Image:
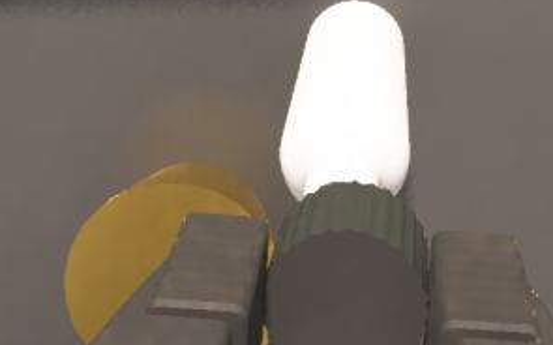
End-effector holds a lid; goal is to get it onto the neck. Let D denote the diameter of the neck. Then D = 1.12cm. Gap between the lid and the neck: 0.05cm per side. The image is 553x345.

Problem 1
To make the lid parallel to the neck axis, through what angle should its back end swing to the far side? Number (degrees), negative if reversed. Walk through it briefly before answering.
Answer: If it were straight, the lid would be seen about 26° from end-on
It's seen about 26° from end-on
Its back end leans 26 - 26 = 0°
So: 0

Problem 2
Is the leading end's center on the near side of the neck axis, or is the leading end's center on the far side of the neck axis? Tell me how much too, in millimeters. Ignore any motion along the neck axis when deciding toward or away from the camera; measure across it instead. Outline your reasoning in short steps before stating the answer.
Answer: Leading end at (352, 253), neck at (339, 210)
Gap along the axis ≈ 36.2 mm
Pushed straight on, it lands at (359, 140)
Its miss has a component of 71.5 px to the near side
Scale that way ≈ 6.48 px/mm
Offset = 71.5 / 6.48 = 11.0 mm
So: 11.0 mm to the near side

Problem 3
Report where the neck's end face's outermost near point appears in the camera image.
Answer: (342, 174)

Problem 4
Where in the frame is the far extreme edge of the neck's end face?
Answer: (336, 245)

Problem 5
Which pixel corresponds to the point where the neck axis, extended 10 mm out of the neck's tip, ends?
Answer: (336, 240)

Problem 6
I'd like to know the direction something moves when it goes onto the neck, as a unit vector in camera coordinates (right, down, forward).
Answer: [0.01, -0.15, 0.99]
